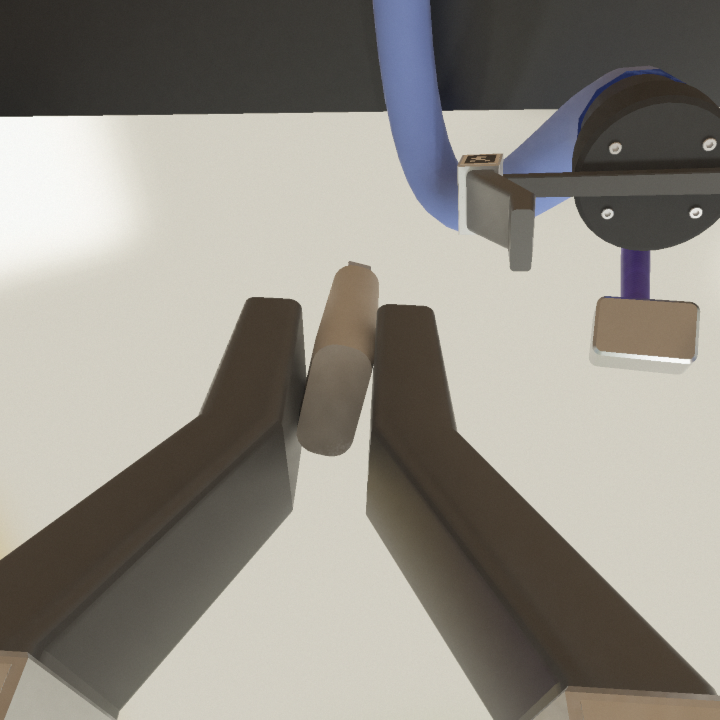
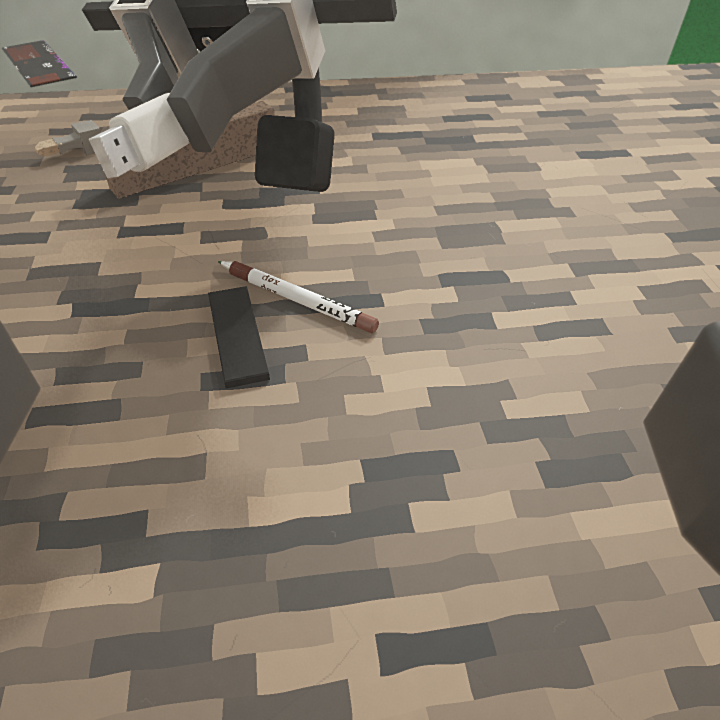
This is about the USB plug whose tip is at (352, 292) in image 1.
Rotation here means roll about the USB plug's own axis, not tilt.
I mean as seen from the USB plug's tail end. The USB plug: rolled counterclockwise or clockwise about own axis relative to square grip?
Clockwise
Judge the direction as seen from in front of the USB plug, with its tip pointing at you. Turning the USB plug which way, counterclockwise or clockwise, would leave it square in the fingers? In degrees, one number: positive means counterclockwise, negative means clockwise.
-11
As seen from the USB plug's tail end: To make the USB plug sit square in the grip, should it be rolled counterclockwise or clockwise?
Counterclockwise
